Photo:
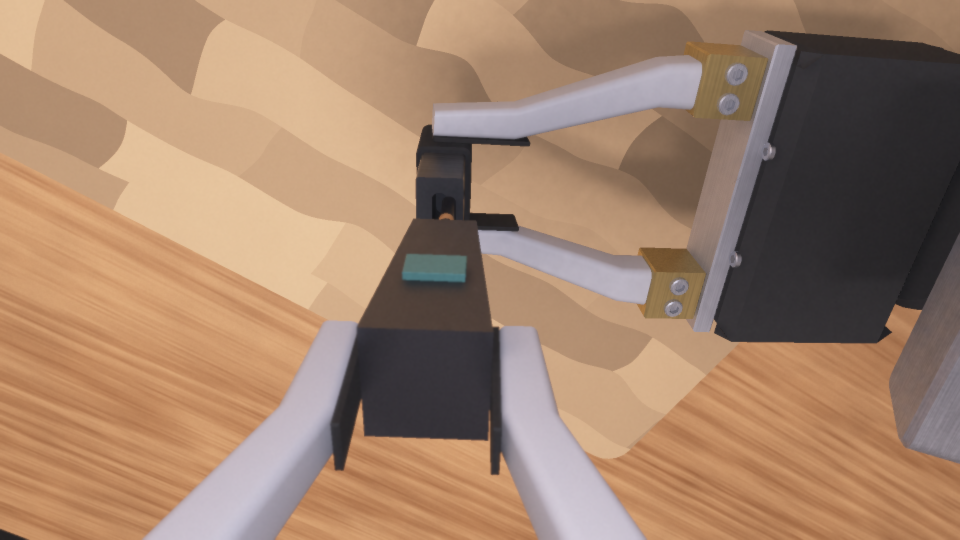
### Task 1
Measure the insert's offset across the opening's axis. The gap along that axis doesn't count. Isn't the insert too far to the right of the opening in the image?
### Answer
Yes
